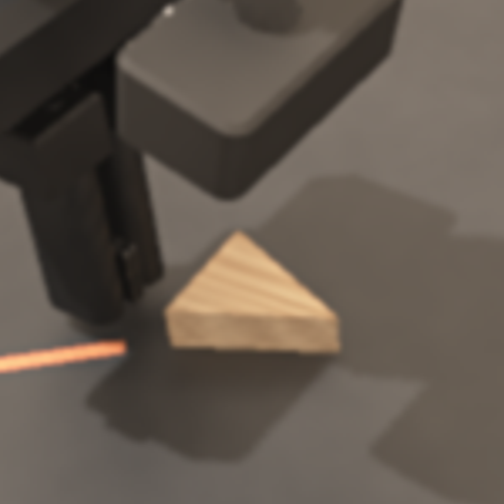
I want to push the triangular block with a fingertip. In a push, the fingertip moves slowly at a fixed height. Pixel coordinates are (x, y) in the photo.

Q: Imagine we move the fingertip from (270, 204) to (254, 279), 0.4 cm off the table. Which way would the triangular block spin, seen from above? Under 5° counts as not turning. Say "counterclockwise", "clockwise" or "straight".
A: counterclockwise
